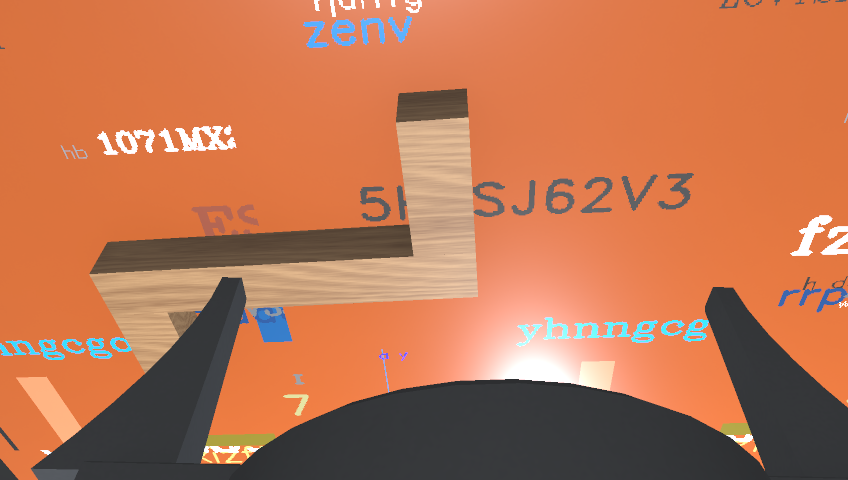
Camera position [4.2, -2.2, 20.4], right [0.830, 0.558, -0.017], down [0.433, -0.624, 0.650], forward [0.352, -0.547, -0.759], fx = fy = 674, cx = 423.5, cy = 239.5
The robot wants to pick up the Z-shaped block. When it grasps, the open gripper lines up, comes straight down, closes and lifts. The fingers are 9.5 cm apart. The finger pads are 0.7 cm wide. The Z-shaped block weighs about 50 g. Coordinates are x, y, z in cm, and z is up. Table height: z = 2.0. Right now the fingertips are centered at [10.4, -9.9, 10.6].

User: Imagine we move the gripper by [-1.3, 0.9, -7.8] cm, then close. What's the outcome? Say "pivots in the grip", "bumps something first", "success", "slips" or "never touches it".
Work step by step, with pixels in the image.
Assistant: Open fingertips: [277, 53] and [618, 60]
Their height above the table: 0.8 cm
Way in: clear.
Between the pads: nothing. They close 1.0 cm to the side of it.
Answer: never touches it
